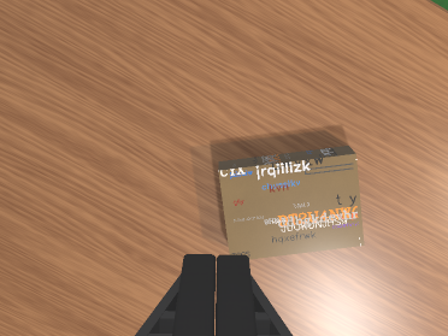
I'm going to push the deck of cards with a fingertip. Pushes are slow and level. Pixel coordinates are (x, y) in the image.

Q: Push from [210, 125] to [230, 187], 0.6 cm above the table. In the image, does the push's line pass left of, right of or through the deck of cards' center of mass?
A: Left of it

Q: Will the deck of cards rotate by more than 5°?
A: Yes
